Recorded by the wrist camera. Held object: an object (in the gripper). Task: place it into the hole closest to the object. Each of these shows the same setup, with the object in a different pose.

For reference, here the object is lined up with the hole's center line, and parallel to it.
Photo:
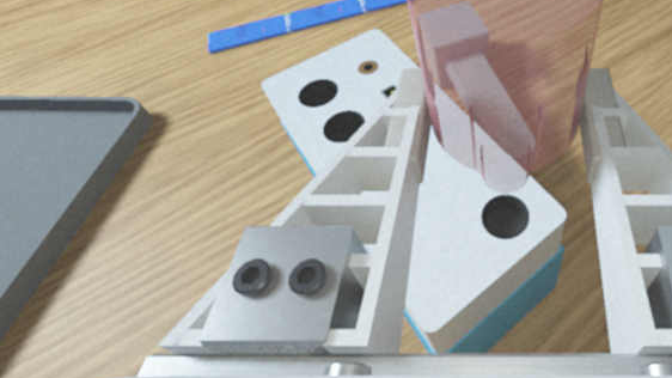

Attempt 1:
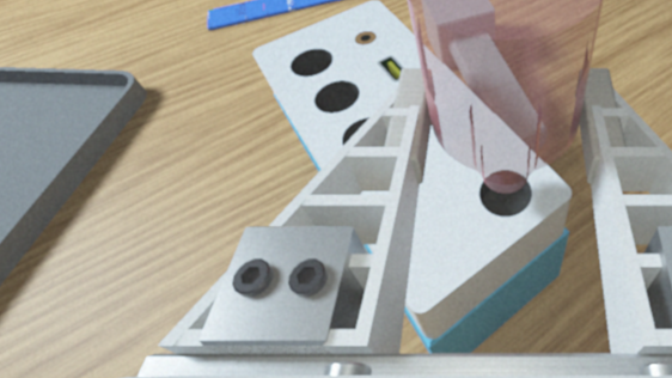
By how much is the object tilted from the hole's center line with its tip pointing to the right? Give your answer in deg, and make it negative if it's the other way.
0.0
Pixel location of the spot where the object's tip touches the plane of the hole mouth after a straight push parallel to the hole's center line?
[505, 192]

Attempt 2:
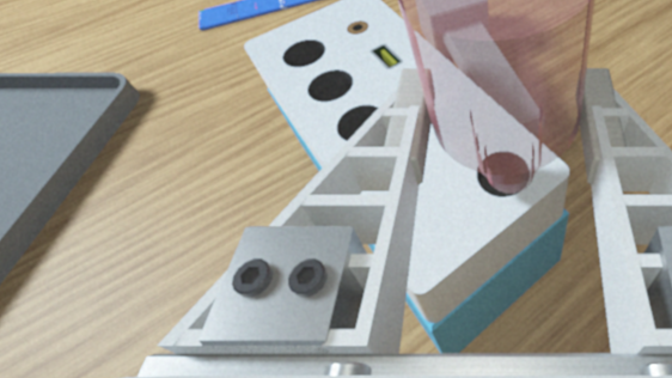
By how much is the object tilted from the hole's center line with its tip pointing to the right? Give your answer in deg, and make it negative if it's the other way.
1.7
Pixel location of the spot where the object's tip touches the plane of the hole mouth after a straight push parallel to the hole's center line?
[510, 183]

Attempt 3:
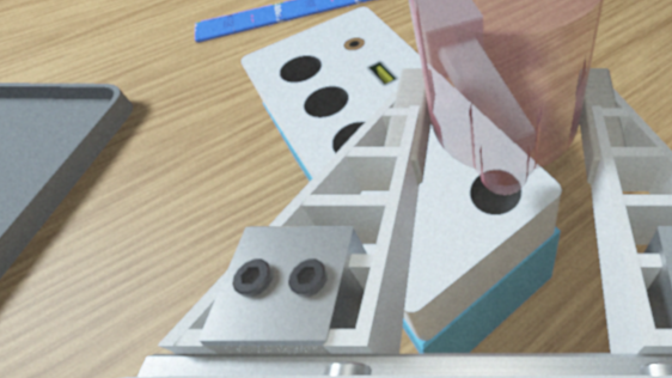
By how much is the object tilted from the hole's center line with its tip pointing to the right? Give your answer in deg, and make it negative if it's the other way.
-0.4
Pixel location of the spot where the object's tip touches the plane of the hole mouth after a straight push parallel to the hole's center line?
[504, 195]

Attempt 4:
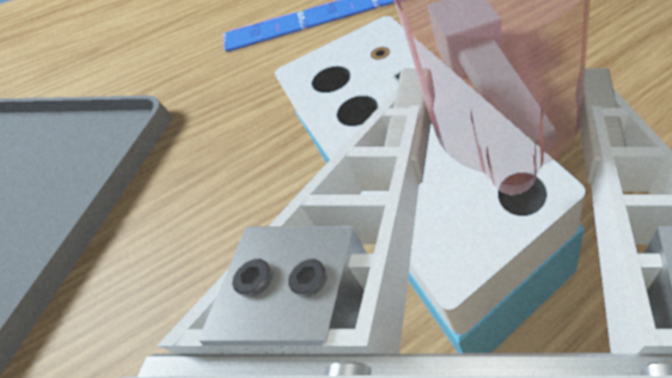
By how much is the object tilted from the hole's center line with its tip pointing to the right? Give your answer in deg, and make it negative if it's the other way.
1.6
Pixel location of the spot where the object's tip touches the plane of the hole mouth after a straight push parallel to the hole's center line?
[515, 205]

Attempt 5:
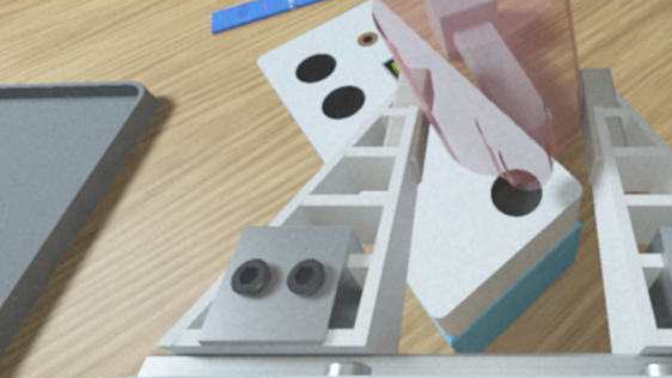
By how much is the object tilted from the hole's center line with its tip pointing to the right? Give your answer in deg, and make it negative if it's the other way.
9.4
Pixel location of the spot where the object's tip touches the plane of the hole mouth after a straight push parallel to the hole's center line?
[530, 188]

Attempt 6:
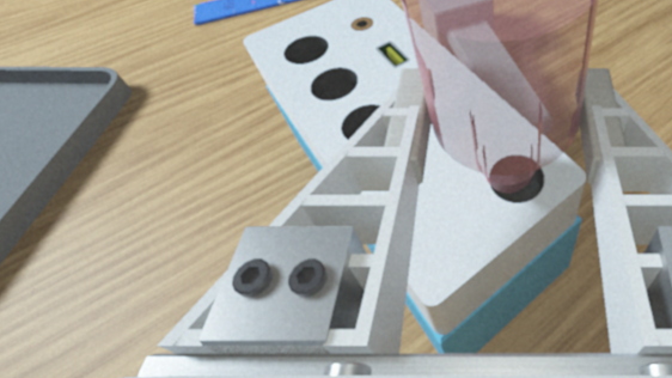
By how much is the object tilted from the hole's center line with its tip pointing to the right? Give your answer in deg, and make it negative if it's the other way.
1.7
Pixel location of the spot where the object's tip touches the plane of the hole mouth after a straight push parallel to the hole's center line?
[508, 175]

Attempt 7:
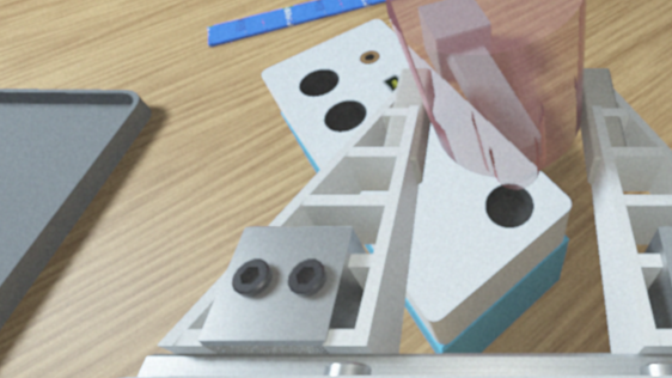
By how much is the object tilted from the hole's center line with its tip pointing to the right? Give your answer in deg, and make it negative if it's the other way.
5.9
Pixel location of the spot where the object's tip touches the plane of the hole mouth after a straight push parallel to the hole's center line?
[515, 205]
